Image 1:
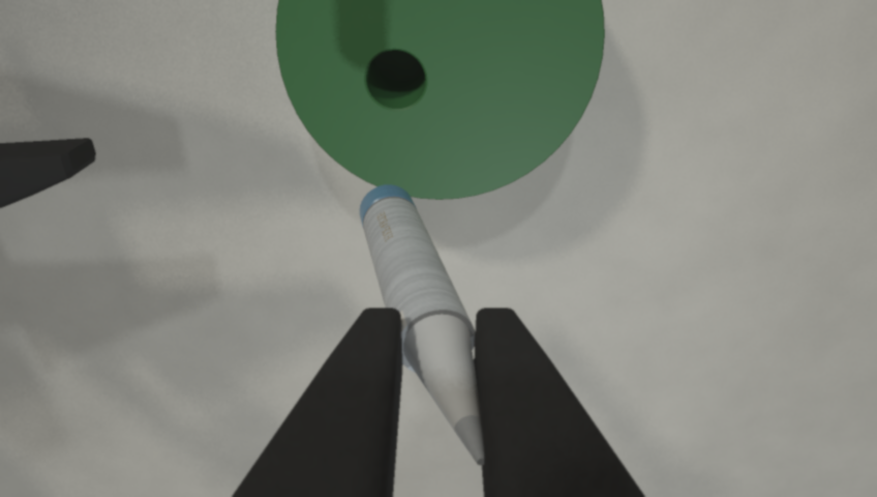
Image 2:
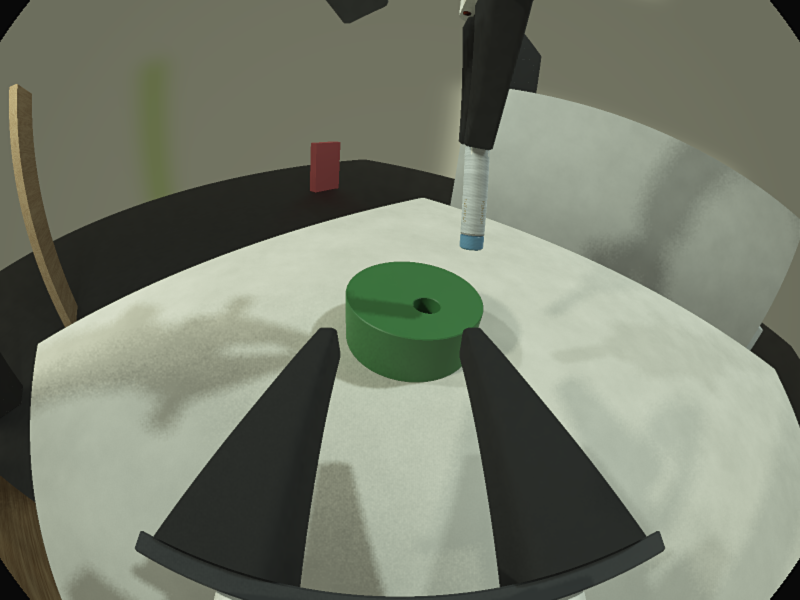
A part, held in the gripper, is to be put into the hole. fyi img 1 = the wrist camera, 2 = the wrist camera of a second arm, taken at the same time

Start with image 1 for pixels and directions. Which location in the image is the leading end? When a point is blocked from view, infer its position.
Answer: (386, 208)
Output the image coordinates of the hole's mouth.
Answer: (395, 80)
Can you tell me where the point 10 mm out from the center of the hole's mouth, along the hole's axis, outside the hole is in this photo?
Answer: (393, 91)
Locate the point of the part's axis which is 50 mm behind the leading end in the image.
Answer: (427, 317)
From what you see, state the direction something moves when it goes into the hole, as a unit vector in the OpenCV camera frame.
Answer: [0.00, -0.54, 0.84]
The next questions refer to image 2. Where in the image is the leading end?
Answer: (471, 248)
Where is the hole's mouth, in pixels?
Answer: (427, 305)
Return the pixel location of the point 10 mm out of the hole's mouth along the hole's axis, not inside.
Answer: (429, 292)
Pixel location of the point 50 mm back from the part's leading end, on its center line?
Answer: (476, 162)
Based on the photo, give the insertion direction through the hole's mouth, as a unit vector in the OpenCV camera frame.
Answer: [-0.10, 0.82, 0.56]
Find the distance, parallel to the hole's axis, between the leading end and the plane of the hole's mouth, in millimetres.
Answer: 43 mm
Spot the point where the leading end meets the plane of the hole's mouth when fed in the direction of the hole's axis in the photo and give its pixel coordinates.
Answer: (456, 308)
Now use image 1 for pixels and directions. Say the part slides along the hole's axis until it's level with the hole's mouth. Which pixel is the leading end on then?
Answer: (396, 142)
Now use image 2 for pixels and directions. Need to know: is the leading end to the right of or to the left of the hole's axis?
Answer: Right
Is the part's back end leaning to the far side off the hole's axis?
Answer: Yes
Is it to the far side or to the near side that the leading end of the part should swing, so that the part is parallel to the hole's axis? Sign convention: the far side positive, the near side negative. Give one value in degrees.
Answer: 12
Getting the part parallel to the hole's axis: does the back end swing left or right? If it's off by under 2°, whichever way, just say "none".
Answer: Right
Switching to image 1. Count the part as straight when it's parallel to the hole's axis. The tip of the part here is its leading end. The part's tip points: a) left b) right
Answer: a
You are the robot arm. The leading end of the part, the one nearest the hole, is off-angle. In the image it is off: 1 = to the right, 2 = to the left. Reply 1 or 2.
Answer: 2
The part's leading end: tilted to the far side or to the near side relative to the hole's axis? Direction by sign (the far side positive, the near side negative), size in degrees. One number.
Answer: 7
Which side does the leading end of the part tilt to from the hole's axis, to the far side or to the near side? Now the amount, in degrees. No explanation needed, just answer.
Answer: Far side, 7°
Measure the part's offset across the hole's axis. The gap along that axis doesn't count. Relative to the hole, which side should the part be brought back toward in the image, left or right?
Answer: Left
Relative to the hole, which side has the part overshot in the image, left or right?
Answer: Right
